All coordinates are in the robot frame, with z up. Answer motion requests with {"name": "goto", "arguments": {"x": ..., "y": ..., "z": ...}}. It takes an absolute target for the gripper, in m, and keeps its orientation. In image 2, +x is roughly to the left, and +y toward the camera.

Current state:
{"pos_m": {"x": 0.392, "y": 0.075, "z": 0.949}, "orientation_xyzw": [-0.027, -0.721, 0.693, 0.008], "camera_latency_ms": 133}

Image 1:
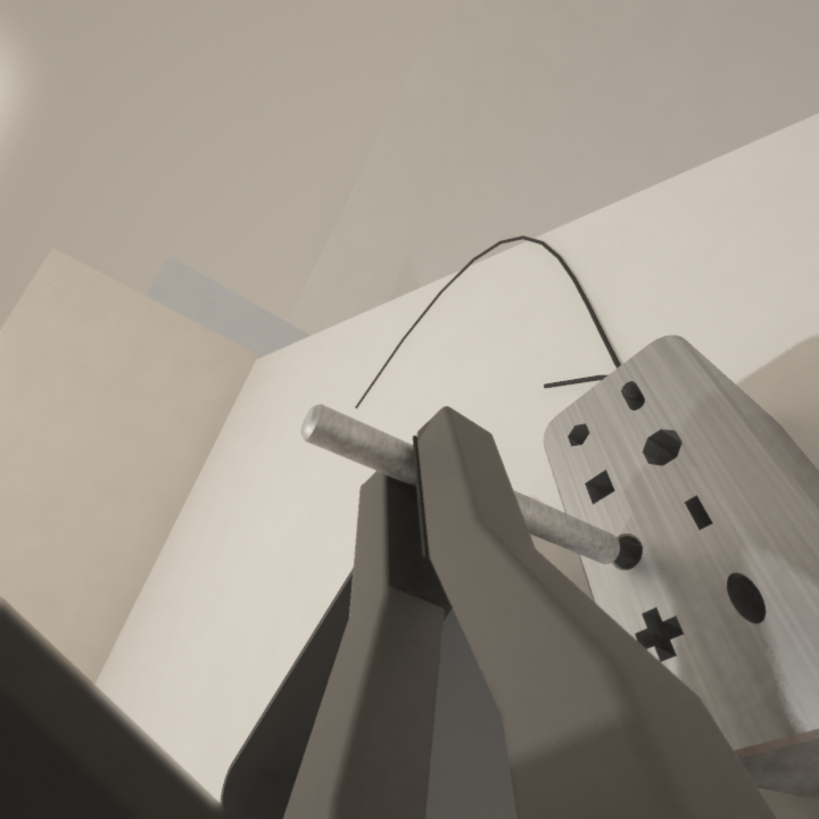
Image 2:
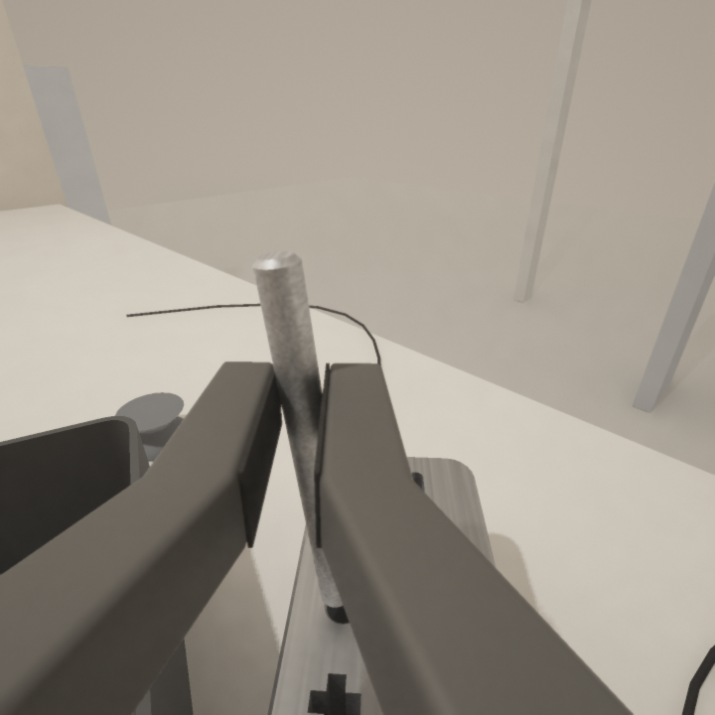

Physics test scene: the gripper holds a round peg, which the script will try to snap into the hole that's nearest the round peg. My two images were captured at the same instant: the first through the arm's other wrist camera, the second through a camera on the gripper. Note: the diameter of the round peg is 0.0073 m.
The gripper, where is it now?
{"x": 0.392, "y": 0.075, "z": 0.949}
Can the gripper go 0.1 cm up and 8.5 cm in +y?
{"name": "goto", "arguments": {"x": 0.392, "y": 0.160, "z": 0.950}}
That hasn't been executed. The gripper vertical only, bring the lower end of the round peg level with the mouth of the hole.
{"name": "goto", "arguments": {"x": 0.392, "y": 0.075, "z": 0.945}}
